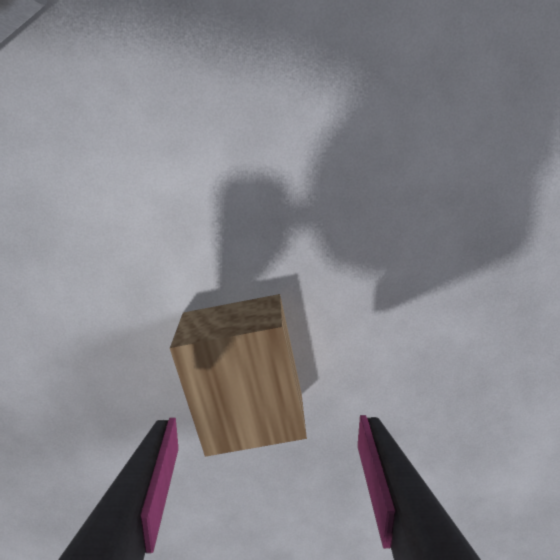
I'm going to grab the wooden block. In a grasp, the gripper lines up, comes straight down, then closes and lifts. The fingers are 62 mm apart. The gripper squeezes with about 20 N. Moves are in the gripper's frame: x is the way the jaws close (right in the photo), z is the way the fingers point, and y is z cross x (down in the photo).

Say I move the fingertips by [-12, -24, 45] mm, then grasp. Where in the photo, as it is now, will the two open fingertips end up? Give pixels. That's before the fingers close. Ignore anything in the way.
[163, 311] and [314, 310]

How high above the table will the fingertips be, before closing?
22 mm

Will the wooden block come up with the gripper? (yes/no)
no
